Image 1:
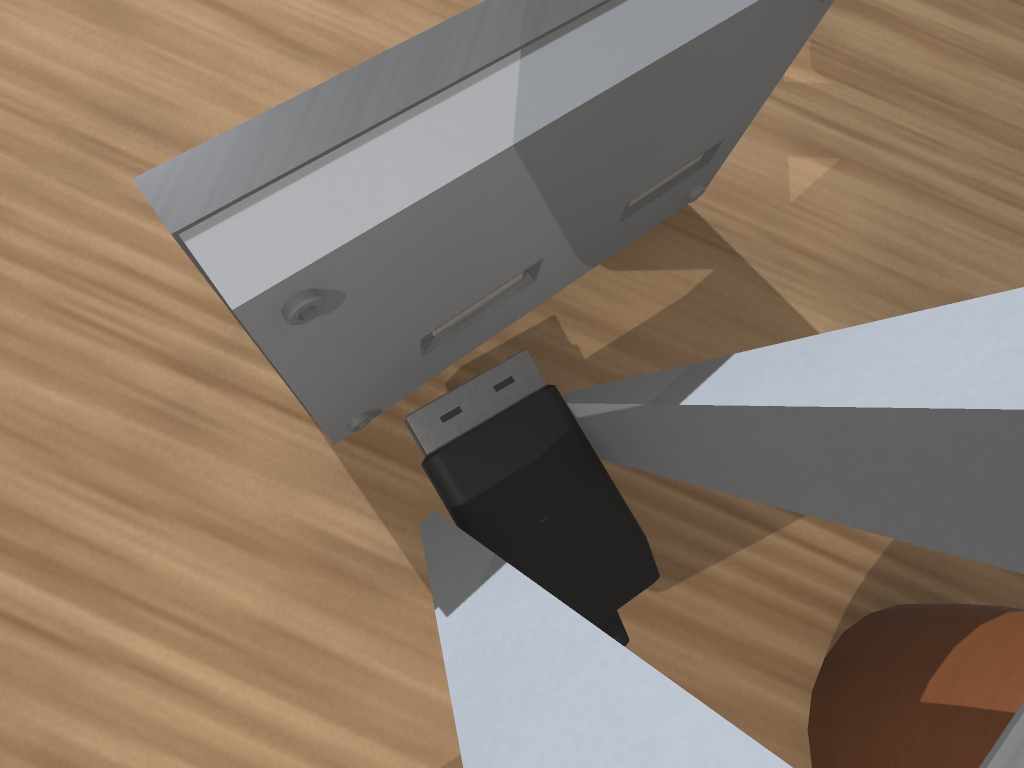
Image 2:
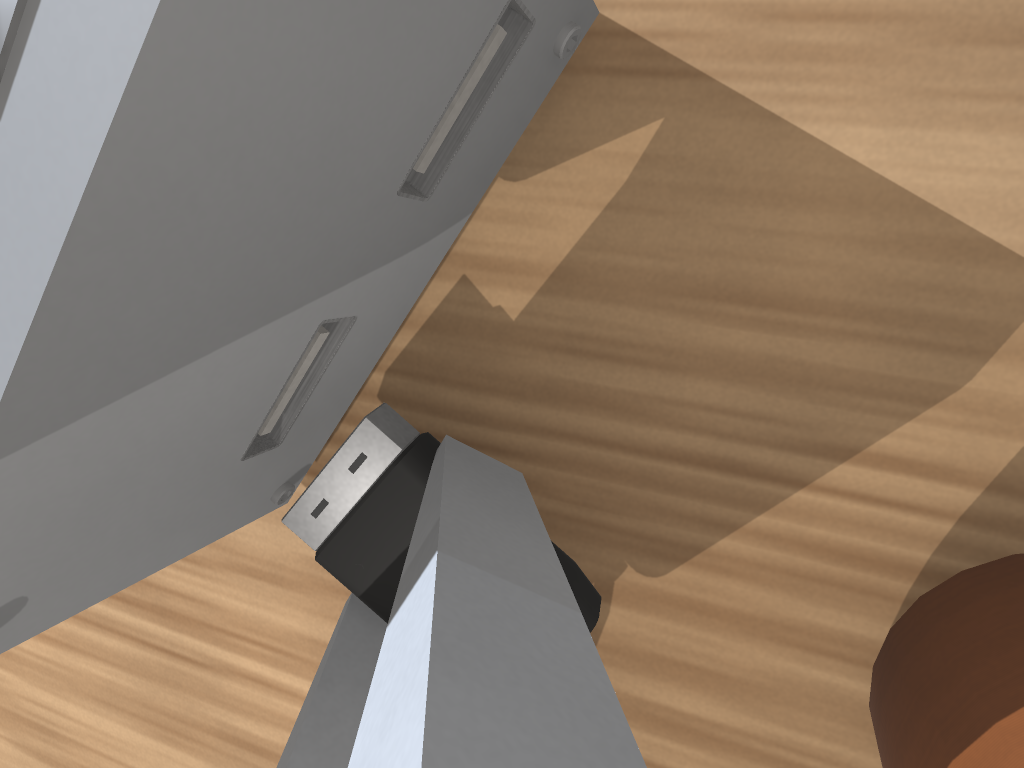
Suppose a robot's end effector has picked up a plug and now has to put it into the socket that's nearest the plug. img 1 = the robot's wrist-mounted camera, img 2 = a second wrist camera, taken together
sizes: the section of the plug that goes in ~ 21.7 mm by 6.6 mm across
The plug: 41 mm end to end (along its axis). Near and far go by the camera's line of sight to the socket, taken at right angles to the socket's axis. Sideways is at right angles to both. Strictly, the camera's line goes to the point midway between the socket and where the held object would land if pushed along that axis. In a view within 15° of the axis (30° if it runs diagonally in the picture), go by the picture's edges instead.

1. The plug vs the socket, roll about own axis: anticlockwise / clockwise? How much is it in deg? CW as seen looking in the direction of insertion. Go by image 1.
0°
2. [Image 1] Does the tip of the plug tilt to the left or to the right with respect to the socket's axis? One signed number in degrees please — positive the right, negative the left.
+7
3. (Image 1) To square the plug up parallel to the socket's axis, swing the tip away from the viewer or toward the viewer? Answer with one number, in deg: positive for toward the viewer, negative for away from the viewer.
-7
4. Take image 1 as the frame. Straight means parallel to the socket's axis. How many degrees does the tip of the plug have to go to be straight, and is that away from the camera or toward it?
7°, away from the camera
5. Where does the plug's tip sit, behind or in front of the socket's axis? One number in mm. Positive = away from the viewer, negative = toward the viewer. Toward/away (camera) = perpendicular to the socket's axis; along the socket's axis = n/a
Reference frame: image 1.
+2.9
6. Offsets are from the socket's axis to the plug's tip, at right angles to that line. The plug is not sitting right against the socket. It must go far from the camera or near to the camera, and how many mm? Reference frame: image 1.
Near to the camera, by 2.9 mm.
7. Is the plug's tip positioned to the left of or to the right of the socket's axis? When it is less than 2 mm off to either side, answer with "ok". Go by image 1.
Left
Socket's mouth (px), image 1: (482, 307)
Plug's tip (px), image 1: (464, 384)
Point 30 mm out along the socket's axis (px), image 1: (603, 459)
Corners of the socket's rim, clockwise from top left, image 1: (422, 337), (541, 259), (534, 280), (423, 354)
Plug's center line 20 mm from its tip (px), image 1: (529, 493)
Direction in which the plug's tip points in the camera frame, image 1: [-0.51, -0.86, 0.06]
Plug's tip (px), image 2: (332, 461)
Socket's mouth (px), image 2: (298, 389)
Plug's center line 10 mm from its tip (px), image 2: (385, 508)
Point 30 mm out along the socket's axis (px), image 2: (471, 541)
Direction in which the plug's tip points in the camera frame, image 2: [-0.75, -0.66, -0.02]
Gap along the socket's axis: 7.3 mm
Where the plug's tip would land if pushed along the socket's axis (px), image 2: (295, 428)
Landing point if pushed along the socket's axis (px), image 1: (437, 349)
